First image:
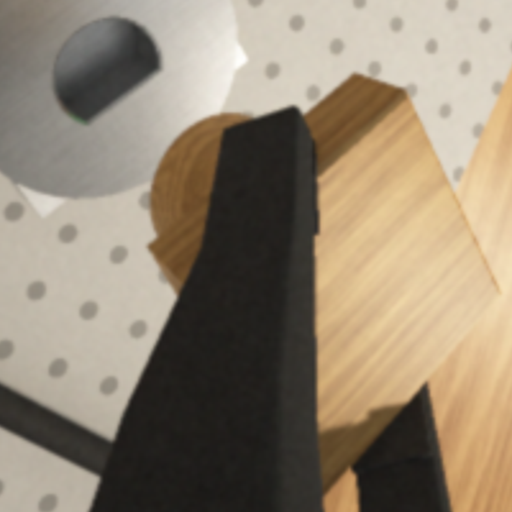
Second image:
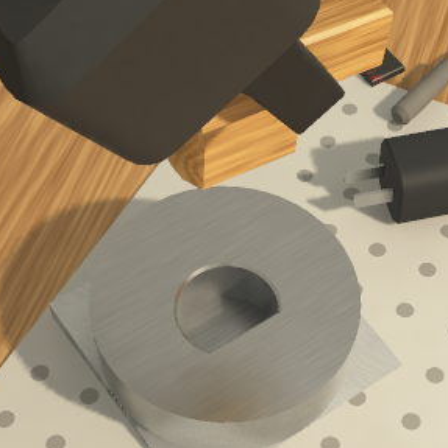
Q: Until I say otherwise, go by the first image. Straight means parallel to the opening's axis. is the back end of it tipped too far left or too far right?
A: right
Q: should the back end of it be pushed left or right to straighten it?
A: left
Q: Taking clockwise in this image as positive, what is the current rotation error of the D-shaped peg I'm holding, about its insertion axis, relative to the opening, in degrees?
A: +3°
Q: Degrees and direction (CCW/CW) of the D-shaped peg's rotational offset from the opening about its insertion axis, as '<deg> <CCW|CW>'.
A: 3 CW
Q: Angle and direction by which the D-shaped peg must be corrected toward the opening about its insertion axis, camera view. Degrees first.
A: 3° counterclockwise
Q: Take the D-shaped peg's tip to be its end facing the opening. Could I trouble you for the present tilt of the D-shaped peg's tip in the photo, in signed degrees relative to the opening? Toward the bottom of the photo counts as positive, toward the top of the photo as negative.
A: +5°
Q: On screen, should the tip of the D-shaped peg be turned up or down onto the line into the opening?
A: up
